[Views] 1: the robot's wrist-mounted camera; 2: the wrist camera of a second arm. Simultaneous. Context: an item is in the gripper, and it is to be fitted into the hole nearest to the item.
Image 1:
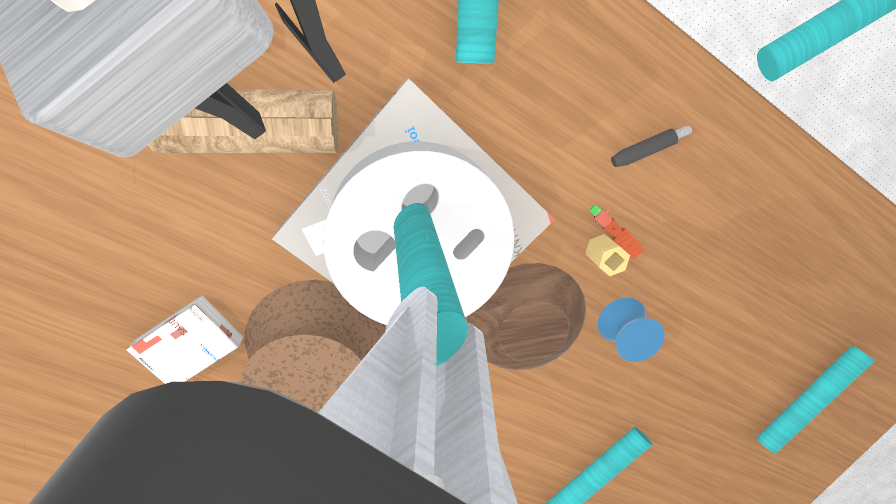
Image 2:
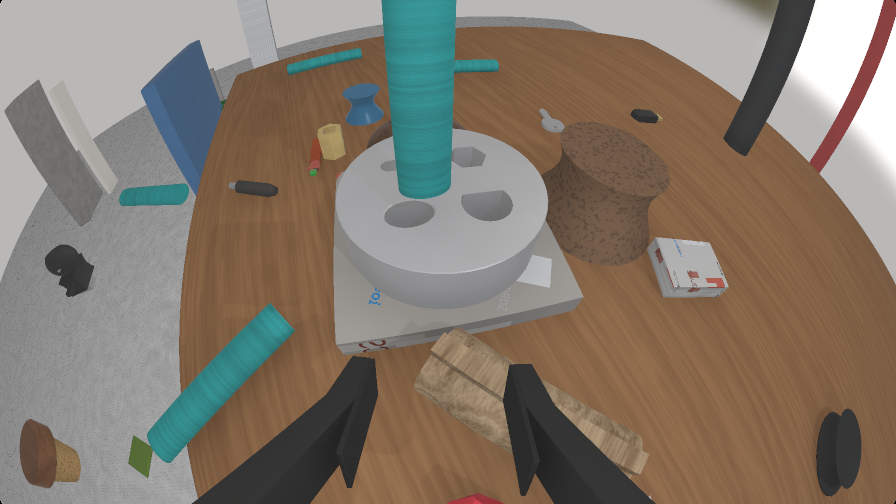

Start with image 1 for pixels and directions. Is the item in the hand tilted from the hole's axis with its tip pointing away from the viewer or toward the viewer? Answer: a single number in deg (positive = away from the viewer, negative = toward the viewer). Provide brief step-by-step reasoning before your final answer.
If it were straight, the item would be seen about 19° from end-on
It's seen about 20° from end-on
Its back end leans 20 - 19 = 1° away from the viewer, so its tip points toward the viewer
So: -1
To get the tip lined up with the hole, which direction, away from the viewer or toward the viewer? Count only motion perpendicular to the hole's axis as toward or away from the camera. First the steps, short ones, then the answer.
Image 1: tip at (411, 221), hole at (420, 203)
Image 2: tip at (424, 186), hole at (409, 212)
Let g be the gap along the axis, d the offset away from image 1's camera, and s the offset to the right in image 1
s ≈ -6.2 mm
In image 1 it looks 7.8 mm out along the axis: 0.29 g + 0.96 d + 0.04 s = 7.8
In image 2 it looks 10.2 mm out along the axis: 0.7 g + 0.6 d + 0.39 s = 10.2
Solving: g = 14.6 mm, d = 4.0 mm
So: toward
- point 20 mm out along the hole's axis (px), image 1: (423, 214)
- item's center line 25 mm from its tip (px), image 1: (415, 239)
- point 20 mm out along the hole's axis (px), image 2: (405, 177)
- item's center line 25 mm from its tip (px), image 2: (422, 133)
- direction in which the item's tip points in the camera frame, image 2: [-0.02, 0.62, 0.79]
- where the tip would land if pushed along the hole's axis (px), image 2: (425, 211)
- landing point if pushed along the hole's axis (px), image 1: (410, 212)
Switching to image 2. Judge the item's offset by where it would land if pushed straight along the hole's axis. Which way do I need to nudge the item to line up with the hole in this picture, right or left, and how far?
Left, 7.4 mm
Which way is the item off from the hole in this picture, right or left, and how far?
Right, 7.4 mm
